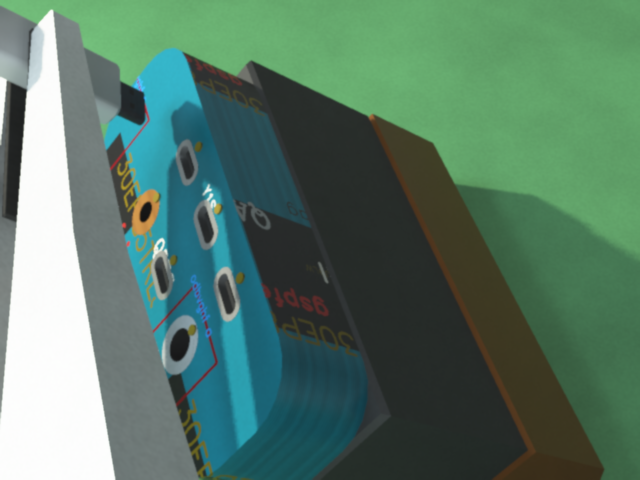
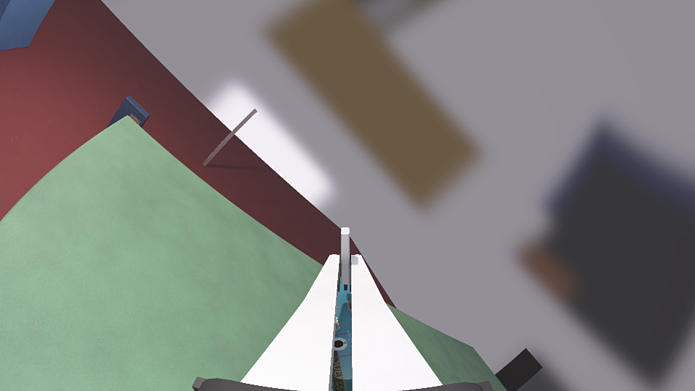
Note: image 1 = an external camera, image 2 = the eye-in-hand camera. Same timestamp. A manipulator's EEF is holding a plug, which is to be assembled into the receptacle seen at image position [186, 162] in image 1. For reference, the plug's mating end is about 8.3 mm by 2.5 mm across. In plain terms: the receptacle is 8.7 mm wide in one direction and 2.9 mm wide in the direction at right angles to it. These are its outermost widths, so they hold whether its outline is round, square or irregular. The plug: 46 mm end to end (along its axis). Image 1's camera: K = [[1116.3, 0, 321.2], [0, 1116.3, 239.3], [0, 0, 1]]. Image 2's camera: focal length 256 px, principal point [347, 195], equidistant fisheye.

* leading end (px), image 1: [142, 109]
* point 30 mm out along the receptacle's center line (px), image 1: [48, 108]
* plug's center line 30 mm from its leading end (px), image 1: [6, 43]
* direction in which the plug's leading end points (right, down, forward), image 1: [0.72, 0.32, 0.61]
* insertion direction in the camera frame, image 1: [0.74, 0.27, 0.62]
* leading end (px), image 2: [345, 287]
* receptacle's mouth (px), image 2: [351, 305]
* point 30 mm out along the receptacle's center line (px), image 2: [349, 271]
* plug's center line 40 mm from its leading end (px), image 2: [345, 239]
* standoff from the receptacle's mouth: 6.5 mm
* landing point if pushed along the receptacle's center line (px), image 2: [346, 294]
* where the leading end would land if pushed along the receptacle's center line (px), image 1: [169, 120]
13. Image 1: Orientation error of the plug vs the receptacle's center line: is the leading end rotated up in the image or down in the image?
down
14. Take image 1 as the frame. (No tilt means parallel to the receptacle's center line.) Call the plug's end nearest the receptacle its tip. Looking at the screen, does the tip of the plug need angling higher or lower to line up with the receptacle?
Higher
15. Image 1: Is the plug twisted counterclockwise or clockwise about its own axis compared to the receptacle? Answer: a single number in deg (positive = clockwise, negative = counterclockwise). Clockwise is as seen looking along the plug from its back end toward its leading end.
11
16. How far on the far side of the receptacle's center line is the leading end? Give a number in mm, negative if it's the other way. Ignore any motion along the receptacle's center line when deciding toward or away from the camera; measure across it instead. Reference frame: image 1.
12.5
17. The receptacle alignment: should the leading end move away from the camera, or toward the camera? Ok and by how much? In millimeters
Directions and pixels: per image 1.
toward, 12.5 mm
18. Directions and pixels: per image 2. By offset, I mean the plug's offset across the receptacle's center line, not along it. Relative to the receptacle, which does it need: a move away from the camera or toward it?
toward
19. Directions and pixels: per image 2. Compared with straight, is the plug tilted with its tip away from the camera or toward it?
It's tilted with its tip toward the camera.
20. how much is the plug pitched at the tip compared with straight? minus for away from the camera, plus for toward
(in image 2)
+2°
